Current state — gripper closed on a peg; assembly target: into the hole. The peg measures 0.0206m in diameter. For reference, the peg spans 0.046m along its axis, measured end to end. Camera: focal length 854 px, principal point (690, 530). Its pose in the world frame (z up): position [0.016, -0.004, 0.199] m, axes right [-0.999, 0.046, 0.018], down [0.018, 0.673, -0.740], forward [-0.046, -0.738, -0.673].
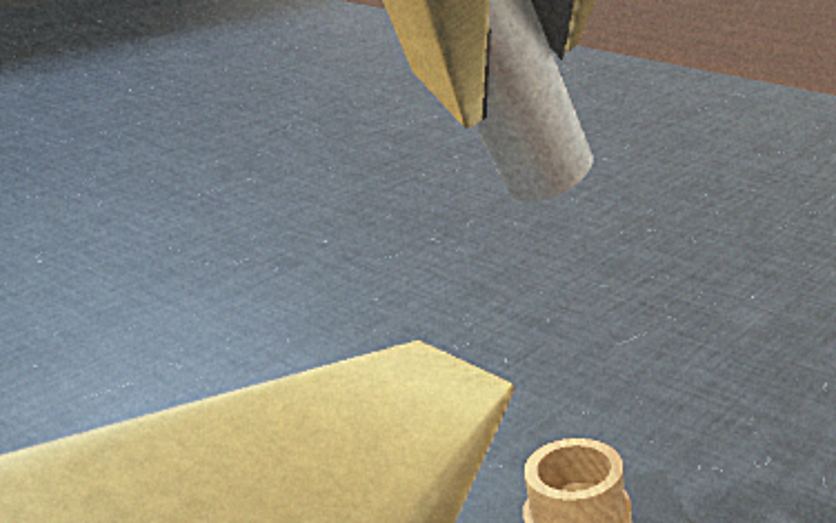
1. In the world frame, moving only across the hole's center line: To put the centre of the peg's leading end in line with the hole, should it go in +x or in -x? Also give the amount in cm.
0.1 cm +x
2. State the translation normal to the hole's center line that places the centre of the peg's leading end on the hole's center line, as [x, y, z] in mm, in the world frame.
[0.7, 0.6, 0.0]
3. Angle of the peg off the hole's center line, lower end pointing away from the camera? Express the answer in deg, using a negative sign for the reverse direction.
11
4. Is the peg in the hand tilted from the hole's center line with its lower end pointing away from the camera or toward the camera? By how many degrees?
11 degrees away
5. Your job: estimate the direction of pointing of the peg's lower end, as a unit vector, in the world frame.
[-0.29, -0.22, -0.93]
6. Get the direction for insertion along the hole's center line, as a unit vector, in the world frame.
[0.00, 0.00, -1.00]
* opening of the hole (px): (573, 467)
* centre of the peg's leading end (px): (549, 171)
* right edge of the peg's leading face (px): (592, 156)
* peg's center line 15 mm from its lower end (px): (521, 108)
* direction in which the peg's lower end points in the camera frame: [0.26, 0.54, 0.80]
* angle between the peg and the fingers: 42 degrees
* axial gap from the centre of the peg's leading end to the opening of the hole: 8.3 cm
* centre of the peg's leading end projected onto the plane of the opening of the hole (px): (576, 466)
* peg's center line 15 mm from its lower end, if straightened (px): (542, 98)
